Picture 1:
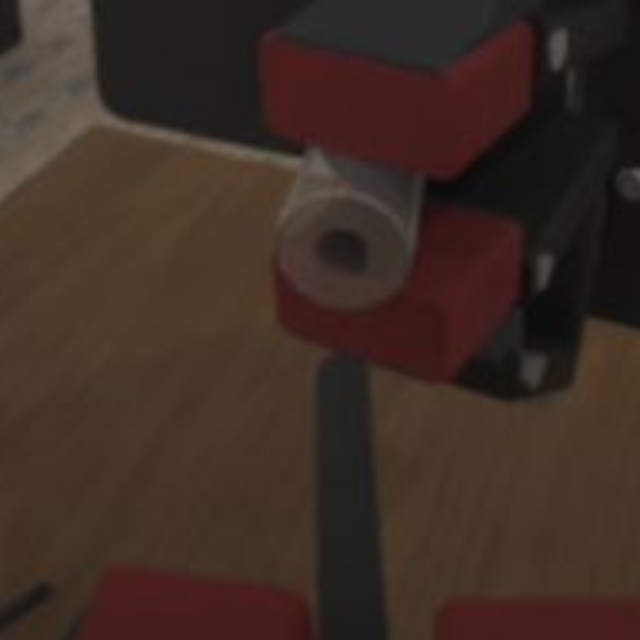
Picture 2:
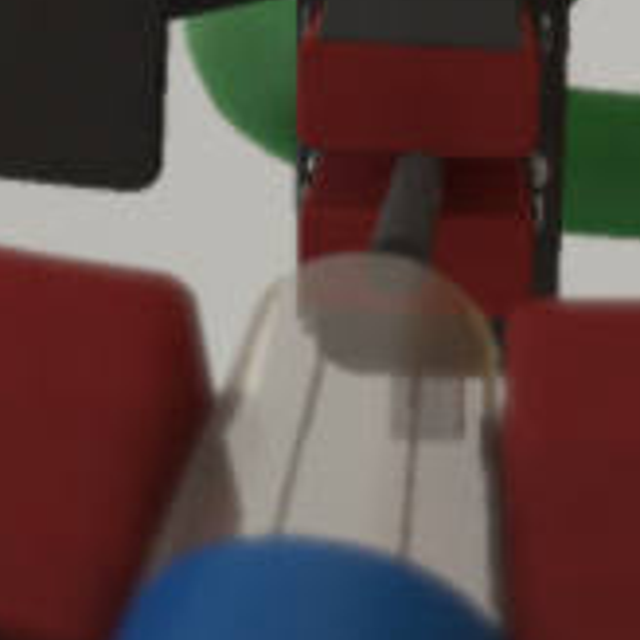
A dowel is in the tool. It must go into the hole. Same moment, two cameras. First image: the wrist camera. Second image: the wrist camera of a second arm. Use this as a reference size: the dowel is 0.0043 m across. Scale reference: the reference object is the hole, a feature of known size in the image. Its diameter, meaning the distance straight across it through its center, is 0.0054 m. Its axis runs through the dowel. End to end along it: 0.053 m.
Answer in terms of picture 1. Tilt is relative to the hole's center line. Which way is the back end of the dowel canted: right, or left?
It's canted right.
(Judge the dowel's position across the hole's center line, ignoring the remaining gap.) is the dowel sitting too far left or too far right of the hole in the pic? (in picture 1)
too far right
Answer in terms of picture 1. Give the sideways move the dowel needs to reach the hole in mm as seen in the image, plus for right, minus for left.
-2.4 mm
